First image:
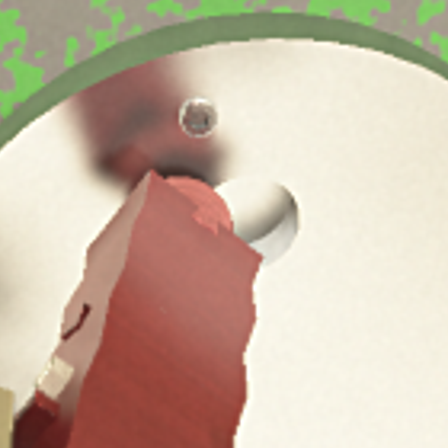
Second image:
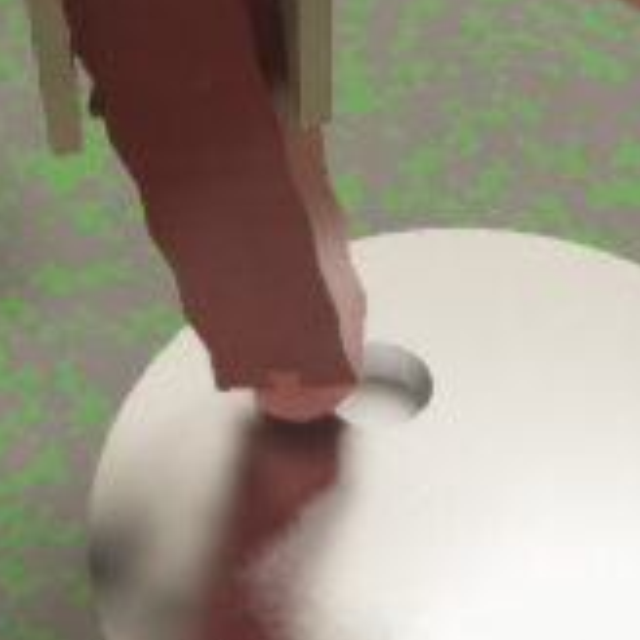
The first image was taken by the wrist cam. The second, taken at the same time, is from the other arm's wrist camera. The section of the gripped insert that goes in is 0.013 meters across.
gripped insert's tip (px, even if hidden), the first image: (180, 225)
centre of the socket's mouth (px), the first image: (245, 226)
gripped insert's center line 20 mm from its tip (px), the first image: (160, 307)
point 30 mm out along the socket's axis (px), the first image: (279, 366)
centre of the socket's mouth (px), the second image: (377, 384)
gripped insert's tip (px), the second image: (304, 377)
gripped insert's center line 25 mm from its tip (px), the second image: (259, 246)
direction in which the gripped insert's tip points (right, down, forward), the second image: [0.19, 0.48, 0.86]
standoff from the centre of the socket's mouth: 4 mm
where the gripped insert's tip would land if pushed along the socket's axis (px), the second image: (305, 398)
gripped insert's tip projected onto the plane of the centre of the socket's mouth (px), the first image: (178, 209)
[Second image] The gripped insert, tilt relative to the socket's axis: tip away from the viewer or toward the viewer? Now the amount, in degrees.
away, 3°
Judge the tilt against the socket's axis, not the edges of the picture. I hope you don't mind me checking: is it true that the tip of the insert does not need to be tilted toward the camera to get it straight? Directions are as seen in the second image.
No
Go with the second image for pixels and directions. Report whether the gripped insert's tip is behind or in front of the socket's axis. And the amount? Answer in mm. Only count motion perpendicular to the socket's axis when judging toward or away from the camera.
in front, 2 mm
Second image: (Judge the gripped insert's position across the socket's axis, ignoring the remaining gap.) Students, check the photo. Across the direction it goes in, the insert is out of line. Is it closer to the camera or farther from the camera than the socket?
Closer
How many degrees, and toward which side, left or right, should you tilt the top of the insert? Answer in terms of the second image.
10 degrees, right
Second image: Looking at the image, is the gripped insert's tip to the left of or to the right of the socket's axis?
left
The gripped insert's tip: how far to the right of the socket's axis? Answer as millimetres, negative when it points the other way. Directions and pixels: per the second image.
-9
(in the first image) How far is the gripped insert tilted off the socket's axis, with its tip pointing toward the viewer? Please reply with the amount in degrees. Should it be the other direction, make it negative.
-5
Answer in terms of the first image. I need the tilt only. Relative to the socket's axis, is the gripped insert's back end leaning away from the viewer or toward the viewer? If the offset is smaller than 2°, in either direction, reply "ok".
toward
